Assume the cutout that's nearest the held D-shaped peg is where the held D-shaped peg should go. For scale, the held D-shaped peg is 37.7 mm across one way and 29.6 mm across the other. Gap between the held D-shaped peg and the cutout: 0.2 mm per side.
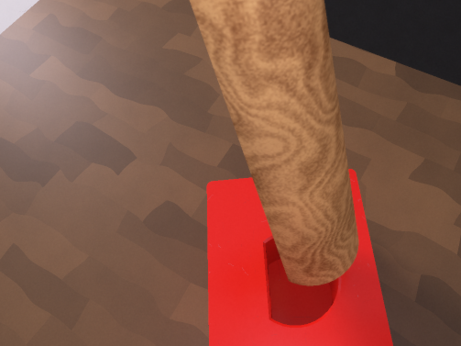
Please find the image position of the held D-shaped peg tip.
(311, 241)

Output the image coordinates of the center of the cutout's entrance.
(293, 276)

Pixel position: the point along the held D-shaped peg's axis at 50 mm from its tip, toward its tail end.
(289, 159)

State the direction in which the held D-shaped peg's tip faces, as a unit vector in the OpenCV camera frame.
[0.22, 0.74, 0.64]

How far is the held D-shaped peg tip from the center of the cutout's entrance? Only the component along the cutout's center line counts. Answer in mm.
Can't tell exactly when looking along the axis: about 3 to 25 mm. A side view would settle it.

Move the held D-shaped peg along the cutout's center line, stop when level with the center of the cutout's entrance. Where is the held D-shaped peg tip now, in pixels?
(309, 254)

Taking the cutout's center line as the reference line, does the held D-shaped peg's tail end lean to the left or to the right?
left

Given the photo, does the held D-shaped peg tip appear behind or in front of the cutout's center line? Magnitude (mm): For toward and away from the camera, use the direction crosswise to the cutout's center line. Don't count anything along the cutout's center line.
behind, 10.1 mm

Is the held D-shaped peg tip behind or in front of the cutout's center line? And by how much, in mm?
behind, 10.1 mm

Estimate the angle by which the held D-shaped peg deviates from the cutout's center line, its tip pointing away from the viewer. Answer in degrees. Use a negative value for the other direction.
-13.0

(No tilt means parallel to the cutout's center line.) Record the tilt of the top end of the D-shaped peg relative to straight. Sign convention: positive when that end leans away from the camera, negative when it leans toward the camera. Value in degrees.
13.0°
